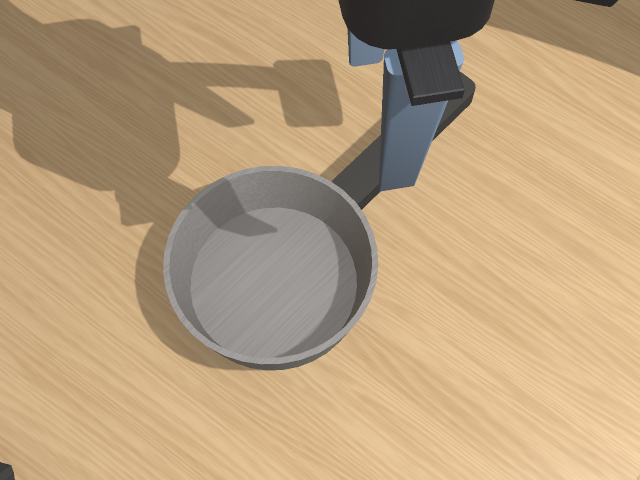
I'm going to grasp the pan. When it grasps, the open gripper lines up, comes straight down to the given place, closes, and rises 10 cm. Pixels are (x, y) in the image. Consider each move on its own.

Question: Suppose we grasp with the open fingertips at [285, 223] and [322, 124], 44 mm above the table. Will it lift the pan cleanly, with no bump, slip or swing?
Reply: No.

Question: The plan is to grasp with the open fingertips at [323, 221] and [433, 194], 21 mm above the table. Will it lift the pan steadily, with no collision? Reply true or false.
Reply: false
